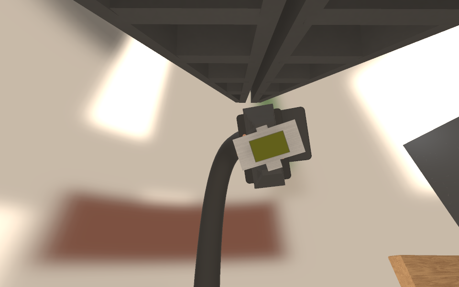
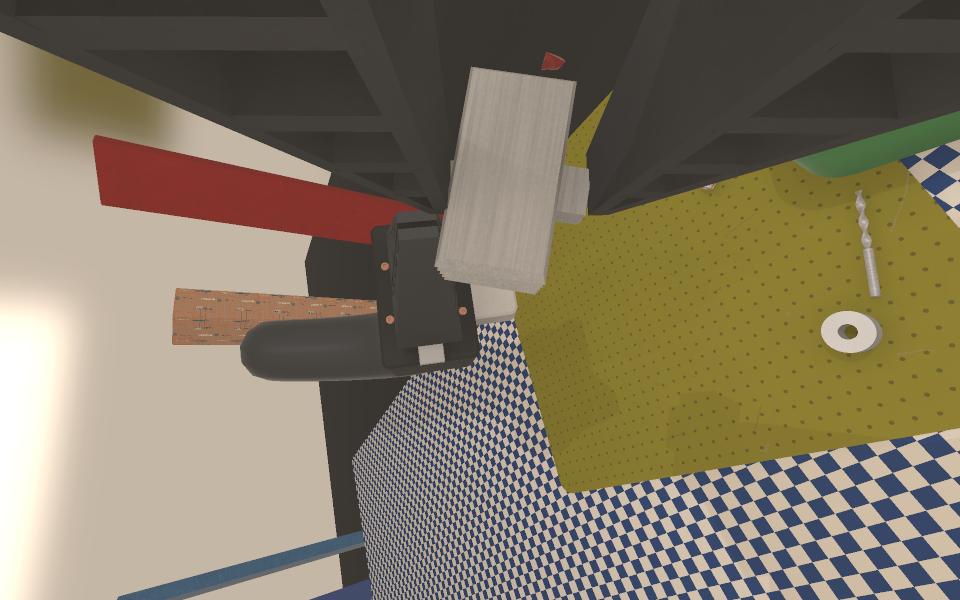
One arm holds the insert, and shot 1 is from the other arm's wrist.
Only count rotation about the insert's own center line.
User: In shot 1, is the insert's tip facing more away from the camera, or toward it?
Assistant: Toward
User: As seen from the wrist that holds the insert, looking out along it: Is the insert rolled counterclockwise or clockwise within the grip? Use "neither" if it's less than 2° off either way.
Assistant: Clockwise
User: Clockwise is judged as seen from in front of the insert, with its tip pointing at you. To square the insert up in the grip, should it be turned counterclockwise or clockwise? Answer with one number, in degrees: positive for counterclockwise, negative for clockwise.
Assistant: -9
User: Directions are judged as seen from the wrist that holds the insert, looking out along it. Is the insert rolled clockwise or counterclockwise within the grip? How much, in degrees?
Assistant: Clockwise, 9°
